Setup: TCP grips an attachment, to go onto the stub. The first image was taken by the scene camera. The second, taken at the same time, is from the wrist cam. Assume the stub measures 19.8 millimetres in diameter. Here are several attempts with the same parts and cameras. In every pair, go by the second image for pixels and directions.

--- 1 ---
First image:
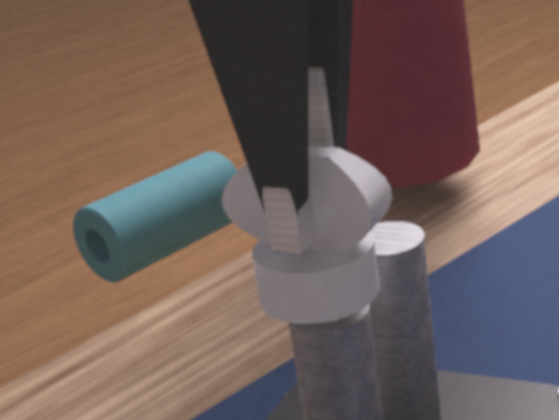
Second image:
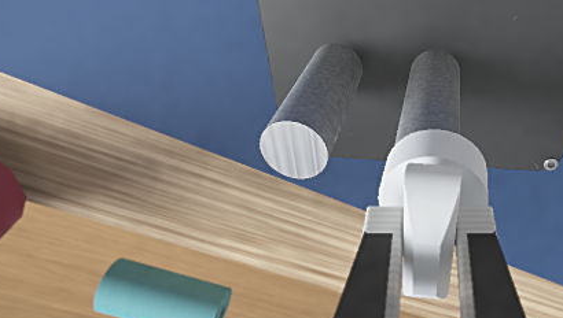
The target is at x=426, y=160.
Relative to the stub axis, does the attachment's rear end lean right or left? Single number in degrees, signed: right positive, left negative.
-1.1
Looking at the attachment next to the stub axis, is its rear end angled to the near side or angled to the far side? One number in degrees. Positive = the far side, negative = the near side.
0.6
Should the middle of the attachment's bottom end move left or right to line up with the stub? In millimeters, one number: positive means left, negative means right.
3
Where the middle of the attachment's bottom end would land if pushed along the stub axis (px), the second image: x=437, y=160
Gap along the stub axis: 6 mm

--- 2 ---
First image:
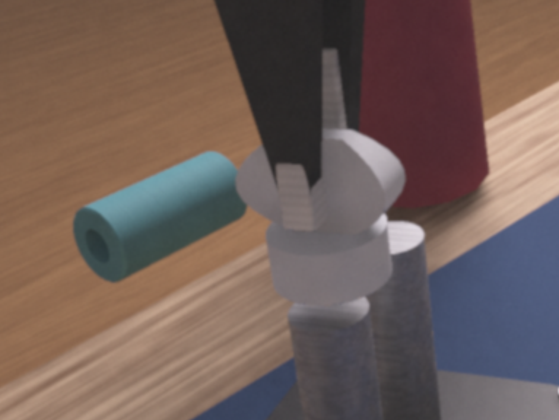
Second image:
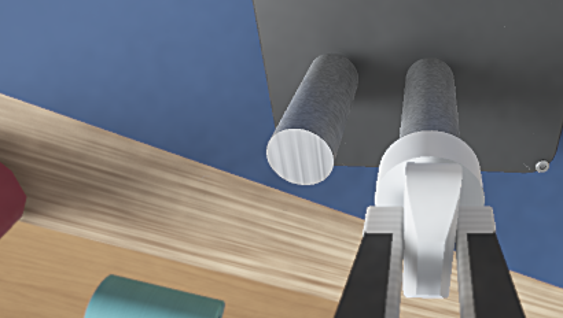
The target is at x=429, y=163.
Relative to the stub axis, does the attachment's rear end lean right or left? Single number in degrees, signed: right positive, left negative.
0.0
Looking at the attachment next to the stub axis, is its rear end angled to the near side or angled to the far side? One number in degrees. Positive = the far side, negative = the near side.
0.0
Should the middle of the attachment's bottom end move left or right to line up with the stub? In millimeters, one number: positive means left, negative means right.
0
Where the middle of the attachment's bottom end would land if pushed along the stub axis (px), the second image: x=429, y=156
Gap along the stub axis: 10 mm

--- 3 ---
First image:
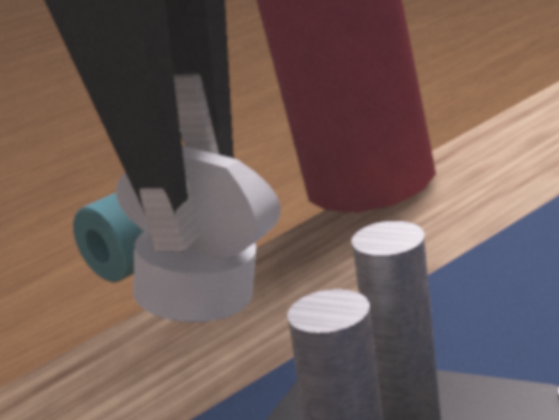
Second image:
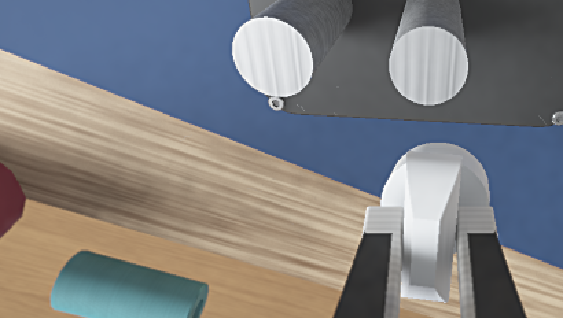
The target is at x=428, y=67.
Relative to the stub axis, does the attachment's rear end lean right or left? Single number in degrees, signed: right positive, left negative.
-5.1
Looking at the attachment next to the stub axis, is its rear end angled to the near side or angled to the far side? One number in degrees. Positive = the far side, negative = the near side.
-10.9
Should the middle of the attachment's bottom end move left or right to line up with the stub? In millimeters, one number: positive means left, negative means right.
4
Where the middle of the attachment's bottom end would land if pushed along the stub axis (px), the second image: x=439, y=183
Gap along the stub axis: 4 mm

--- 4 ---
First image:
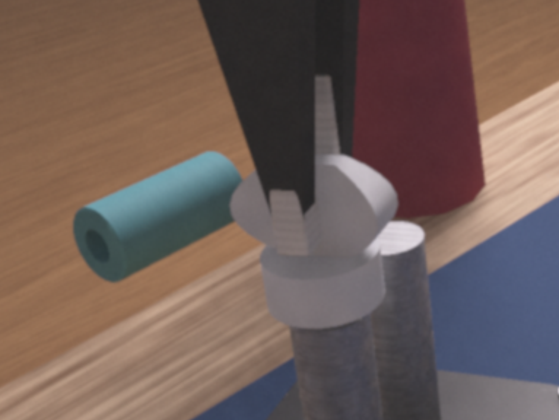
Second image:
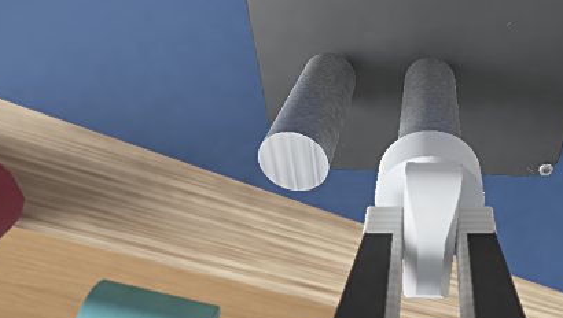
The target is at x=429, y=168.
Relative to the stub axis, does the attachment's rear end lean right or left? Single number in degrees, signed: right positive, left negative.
0.0
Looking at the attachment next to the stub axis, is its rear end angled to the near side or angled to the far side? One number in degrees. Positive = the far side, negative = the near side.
0.0
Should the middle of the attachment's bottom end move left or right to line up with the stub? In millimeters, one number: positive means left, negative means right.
0
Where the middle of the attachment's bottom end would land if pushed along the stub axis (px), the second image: x=429, y=168
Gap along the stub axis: 3 mm

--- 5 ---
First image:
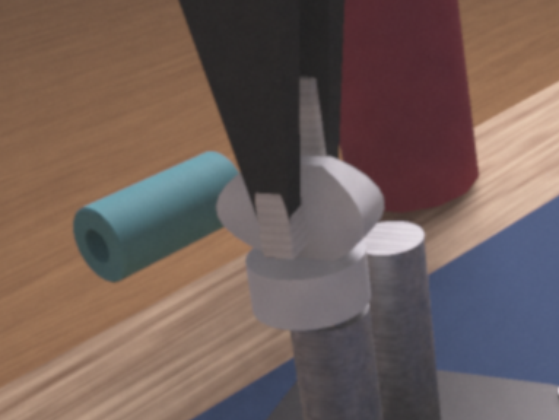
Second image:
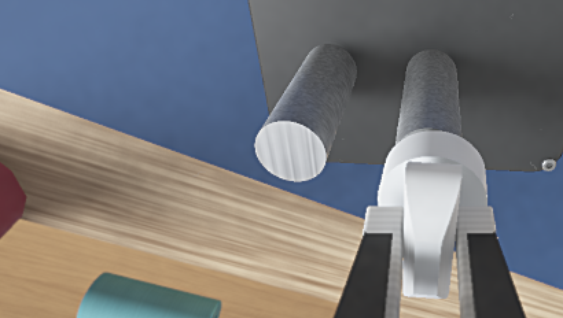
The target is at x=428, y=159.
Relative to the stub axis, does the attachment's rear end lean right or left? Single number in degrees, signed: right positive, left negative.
-2.3
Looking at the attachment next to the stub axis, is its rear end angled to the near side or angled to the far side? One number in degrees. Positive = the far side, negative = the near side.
0.1
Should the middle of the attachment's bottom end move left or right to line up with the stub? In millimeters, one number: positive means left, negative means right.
2
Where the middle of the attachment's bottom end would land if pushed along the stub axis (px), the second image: x=434, y=168
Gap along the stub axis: 3 mm
